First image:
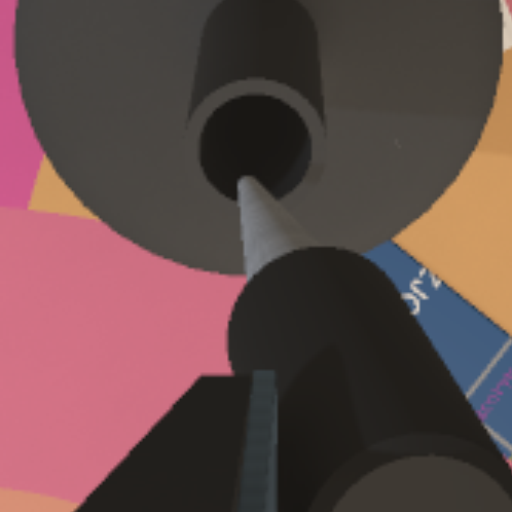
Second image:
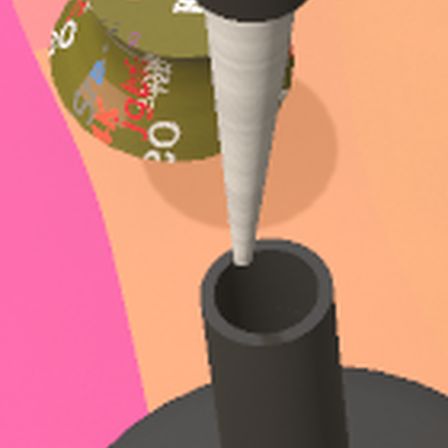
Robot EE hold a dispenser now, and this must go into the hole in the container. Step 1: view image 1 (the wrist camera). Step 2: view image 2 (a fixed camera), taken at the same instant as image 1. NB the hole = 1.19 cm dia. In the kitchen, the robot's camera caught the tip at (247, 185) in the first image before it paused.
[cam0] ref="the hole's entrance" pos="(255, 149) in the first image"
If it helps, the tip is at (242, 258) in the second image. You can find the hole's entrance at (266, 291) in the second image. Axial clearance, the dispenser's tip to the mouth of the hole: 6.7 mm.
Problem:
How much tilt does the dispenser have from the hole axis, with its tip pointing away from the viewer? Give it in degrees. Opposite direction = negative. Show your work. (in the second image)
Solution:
Tip at (242, 258)
30 mm back along its center line: (247, 99)
If it were straight, that would be at (220, 81)
The difference has a component of 20.2 px toward the viewer
At about 7.32 px/mm, that's 20.2 / 7.32 = 2.8 mm
Its rear end leans asin(2.8 / 30) = 5° that way, so its tip points away from the viewer
Answer: 5
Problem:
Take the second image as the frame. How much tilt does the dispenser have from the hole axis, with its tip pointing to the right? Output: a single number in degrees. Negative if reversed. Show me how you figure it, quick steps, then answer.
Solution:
Tip at (242, 258)
30 mm back along its center line: (247, 99)
If it were straight, that would be at (220, 81)
The difference has a component of 24.6 px to the right
At about 9.51 px/mm, that's 24.6 / 9.51 = 2.6 mm
Its rear end leans asin(2.6 / 30) = 5° that way, so its tip points to the left
Answer: -5
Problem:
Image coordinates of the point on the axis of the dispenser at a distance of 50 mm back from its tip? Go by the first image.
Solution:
(313, 325)
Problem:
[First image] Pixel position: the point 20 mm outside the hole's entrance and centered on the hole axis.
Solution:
(252, 202)
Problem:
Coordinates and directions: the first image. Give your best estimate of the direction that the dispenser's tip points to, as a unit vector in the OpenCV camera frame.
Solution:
[-0.16, -0.08, 0.98]
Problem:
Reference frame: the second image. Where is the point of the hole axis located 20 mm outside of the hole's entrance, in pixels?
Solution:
(252, 178)
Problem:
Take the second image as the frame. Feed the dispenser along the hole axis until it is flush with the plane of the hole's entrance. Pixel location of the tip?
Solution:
(247, 295)
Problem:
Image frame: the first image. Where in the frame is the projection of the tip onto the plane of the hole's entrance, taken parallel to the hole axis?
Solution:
(248, 168)
